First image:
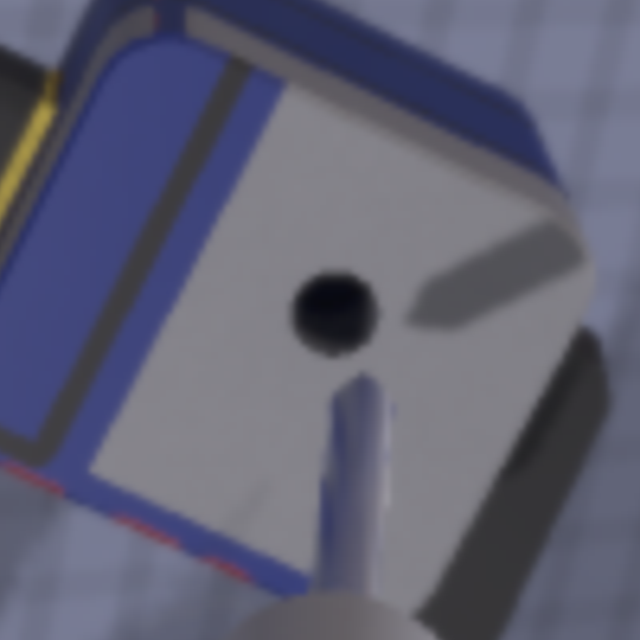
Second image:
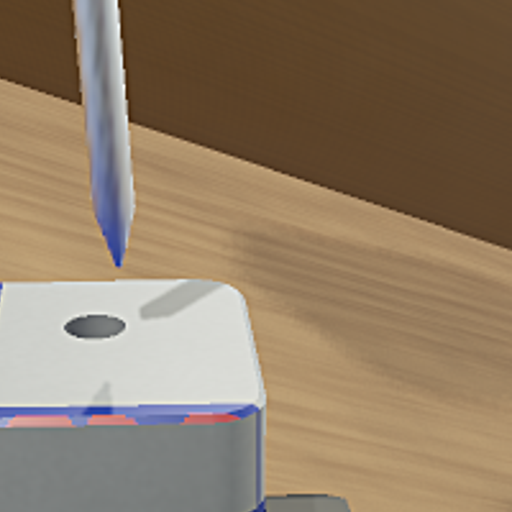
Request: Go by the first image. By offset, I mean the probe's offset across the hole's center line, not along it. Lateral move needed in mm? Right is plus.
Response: -0.9 mm
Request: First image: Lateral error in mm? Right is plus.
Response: 0.9 mm
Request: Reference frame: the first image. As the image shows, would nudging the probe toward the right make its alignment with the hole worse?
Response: Yes
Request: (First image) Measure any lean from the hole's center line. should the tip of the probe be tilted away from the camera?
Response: yes
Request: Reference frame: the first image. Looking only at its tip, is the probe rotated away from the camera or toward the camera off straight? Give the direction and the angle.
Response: Toward the camera, 2°
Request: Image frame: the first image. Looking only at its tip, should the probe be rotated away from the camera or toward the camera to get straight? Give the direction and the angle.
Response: Away from the camera, 2°
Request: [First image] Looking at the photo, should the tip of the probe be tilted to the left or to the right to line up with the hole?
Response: To the left.
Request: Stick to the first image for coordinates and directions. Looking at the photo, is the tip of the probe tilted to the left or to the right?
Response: To the right.
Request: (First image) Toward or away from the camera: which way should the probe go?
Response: Toward the camera
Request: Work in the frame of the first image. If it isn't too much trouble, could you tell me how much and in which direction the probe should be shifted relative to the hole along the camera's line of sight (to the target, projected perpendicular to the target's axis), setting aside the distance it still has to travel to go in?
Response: 1.9 mm toward the camera
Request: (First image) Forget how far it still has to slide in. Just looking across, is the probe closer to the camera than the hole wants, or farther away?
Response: farther away
